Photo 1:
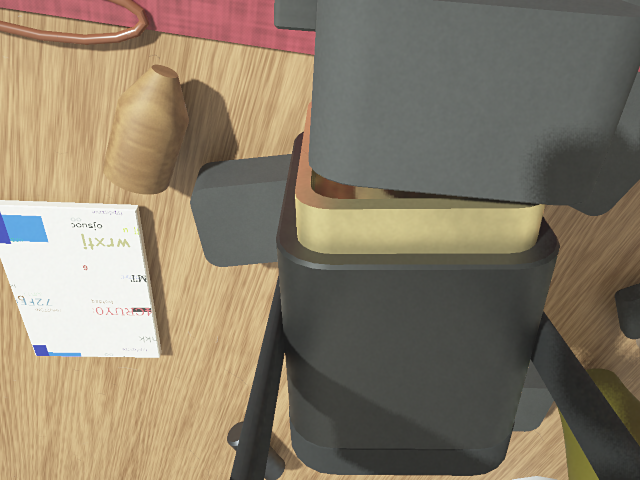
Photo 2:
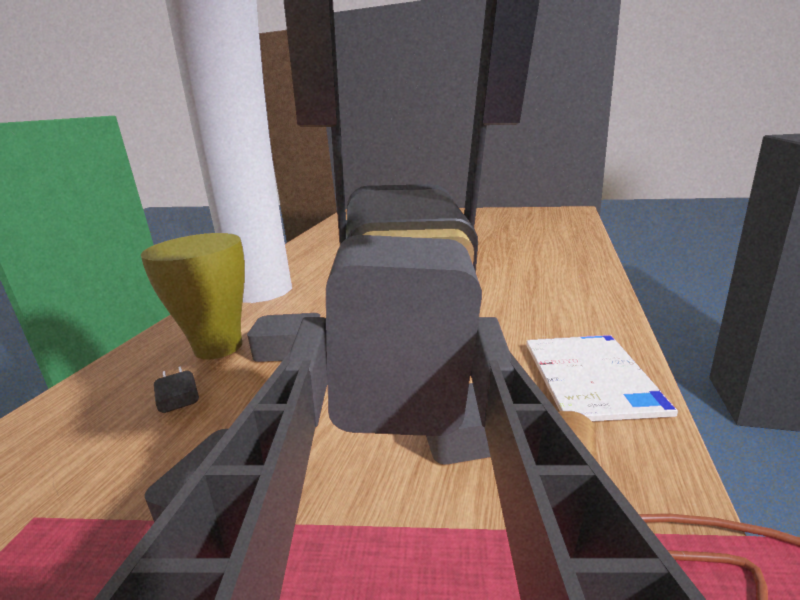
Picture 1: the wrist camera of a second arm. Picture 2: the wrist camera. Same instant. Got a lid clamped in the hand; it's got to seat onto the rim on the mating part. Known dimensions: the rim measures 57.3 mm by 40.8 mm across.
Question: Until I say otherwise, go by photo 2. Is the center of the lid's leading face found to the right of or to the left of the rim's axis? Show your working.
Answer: Leading end at (399, 318), rim at (414, 312)
Gap along the axis ≈ 2.4 mm
Pushed straight on, it lands at (399, 314)
Its miss has a component of 15.4 px to the left
Scale that way ≈ 2.74 px/mm
Offset = 15.4 / 2.74 = 5.6 mm
Final answer: Left
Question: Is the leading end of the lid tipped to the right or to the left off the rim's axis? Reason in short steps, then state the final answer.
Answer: Leading end at (399, 318)
20 mm back along its center line: (399, 348)
If it were straight, that would be at (405, 347)
The difference has a component of 5.4 px to the left
At about 3.1 px/mm, that's 5.4 / 3.1 = 1.7 mm
Its rear end leans asin(1.7 / 20) = 5° that way, so its leading end points to the right
Final answer: Right
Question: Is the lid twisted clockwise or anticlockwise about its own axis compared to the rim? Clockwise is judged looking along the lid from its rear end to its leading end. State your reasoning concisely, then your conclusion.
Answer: Across its leading end, its midline runs from (337, 315) to (462, 320)
Matched to the rim, that would run from (337, 318) to (462, 318)
So it's rolled about 3° clockwise
Final answer: Clockwise
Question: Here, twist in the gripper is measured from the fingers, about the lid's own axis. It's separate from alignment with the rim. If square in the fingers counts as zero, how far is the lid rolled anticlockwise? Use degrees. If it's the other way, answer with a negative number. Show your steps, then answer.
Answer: Across its leading end, its midline runs from (337, 315) to (462, 320)
Square in the fingers, that would run from (337, 318) to (462, 318)
So it's rolled about 3° clockwise
Final answer: -3
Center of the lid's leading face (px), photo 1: (433, 126)
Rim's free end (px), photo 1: (404, 139)
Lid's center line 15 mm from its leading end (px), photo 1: (448, 47)
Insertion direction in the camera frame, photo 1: [0.02, 0.84, 0.54]
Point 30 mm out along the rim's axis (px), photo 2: (425, 358)
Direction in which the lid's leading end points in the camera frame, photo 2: [0.00, -0.46, 0.89]
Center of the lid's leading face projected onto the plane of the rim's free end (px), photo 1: (432, 138)
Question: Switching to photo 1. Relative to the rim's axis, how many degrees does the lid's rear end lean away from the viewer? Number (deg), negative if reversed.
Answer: 1
